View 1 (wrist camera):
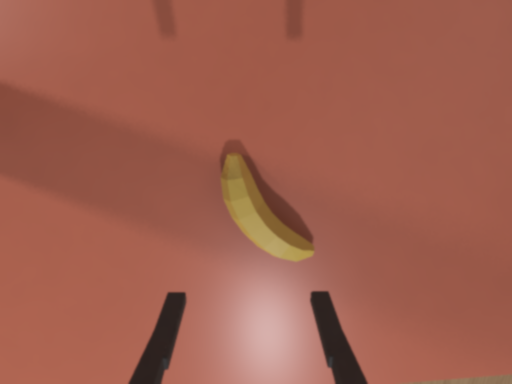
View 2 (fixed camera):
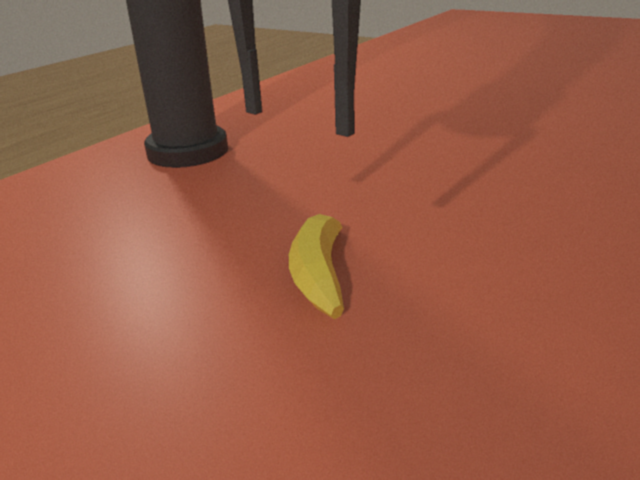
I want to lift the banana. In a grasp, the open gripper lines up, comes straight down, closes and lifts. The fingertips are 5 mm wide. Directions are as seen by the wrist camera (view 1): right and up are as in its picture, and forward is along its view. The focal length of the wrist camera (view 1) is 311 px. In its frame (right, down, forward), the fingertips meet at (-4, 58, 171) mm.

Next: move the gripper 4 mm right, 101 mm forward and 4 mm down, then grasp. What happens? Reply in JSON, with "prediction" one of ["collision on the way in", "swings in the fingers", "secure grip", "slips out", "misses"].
{"prediction": "collision on the way in"}
